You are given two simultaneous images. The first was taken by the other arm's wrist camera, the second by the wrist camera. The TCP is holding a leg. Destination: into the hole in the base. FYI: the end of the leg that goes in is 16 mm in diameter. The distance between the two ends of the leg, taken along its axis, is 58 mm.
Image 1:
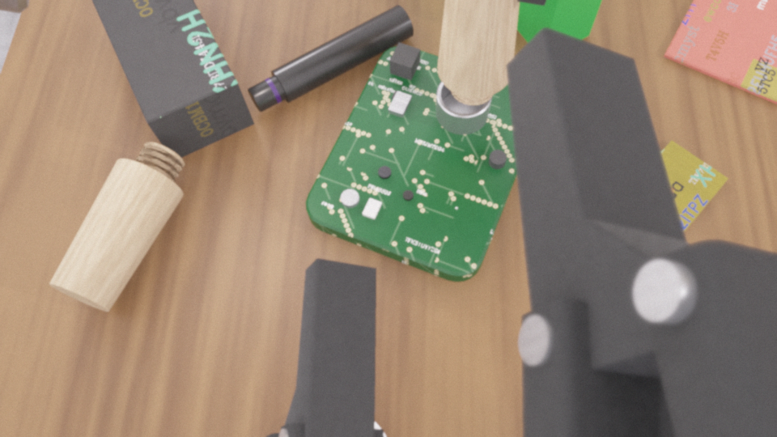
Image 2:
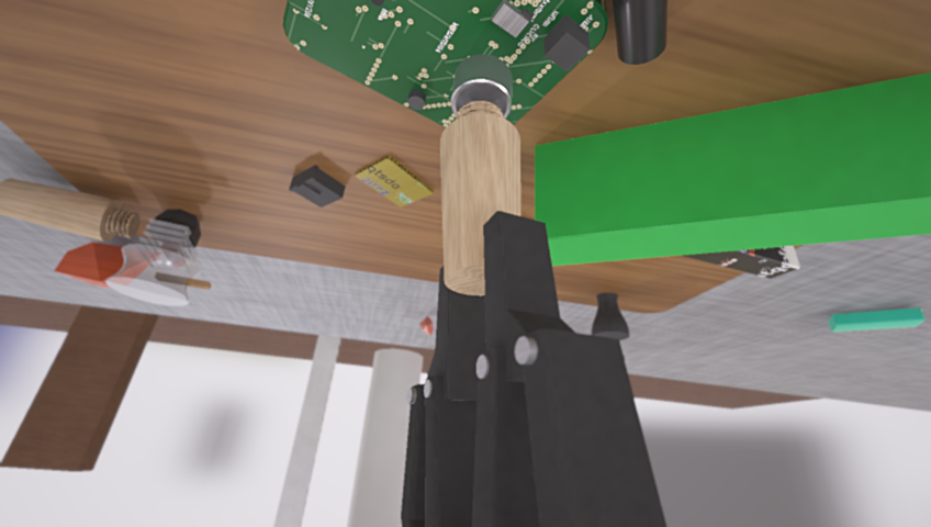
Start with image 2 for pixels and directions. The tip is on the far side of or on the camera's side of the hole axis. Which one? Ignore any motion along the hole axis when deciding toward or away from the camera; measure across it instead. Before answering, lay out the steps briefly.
Image 2: tip at [479, 118], hole at [481, 106]
Image 1: tip at [472, 88], hole at [464, 93]
Let g be the gap along the axis, d the offset away from image 2's camera, and s the offset to the right in image 2
s ≈ -0.2 mm
In image 2 it looks 3.8 mm out along the axis: 0.68 g + 0.74 d = 3.8
In image 1 it looks 2.7 mm across the axis (right is positive): 0.96 d - 0.28 s = 2.7
Solving: g = 2.6 mm, d = 2.8 mm
Answer: Far side

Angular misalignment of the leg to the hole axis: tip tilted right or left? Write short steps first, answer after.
Tip at [479, 118]
50 mm back along its center line: [482, 254]
If it were straight, that would be at [469, 253]
The difference has a component of 13.1 px right
At about 3.64 px/mm, that's 13.1 / 3.64 = 3.6 mm
Its rear end leans asin(3.6 / 50) = 4° that way, so its tip points left
Answer: Left
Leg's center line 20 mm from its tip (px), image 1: [476, 49]
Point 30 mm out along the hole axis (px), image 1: [470, 38]
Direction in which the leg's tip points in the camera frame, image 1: [0.04, 0.47, 0.88]
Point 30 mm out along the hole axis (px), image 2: [475, 180]
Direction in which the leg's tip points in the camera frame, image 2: [0.00, -0.90, 0.43]
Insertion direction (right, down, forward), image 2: [0.07, -0.90, 0.44]
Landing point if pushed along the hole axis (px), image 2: [479, 112]
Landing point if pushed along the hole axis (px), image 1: [471, 93]

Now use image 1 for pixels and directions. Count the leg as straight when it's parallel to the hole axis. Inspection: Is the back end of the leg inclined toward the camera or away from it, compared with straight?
The back end is inclined 4° away from the camera.

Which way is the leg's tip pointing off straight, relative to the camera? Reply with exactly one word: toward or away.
toward
